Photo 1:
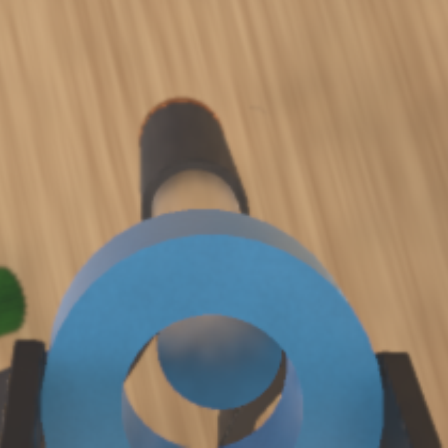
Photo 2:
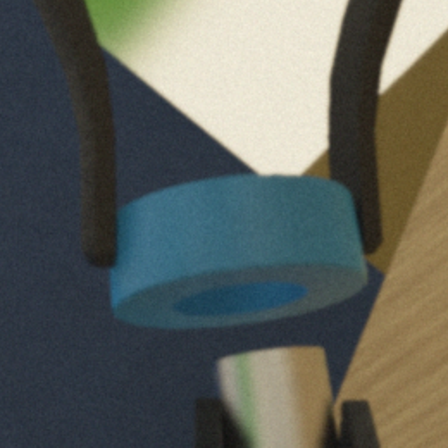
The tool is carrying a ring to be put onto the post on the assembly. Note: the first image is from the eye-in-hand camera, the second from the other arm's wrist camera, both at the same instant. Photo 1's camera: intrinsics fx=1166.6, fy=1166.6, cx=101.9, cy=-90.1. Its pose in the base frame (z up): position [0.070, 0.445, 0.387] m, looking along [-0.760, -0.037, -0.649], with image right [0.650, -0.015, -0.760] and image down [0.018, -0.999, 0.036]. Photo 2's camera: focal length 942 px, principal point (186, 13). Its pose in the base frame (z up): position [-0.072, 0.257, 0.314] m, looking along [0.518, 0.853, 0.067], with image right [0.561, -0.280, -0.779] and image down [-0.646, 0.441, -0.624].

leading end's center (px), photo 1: (203, 364)
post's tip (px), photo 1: (219, 347)
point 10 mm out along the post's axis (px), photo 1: (225, 380)
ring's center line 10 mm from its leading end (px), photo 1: (210, 398)
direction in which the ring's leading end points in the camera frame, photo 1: [0.01, 0.02, 1.00]
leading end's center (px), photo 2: (240, 299)
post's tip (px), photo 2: (267, 357)
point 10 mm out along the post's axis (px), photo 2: (256, 283)
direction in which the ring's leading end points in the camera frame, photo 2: [0.11, 0.87, -0.48]
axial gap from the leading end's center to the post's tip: 8.1 mm
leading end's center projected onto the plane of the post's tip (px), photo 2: (248, 359)
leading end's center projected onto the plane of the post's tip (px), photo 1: (199, 338)
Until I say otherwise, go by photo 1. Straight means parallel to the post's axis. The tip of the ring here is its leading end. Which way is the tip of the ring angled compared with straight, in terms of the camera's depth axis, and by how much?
Away from the camera, 2°
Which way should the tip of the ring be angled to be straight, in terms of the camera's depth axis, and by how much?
Toward the camera, 2°
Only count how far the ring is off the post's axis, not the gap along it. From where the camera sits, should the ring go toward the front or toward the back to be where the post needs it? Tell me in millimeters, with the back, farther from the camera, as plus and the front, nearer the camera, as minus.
+1.4 mm
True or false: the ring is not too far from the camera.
True
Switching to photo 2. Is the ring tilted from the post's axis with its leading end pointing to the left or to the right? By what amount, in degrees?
0 degrees
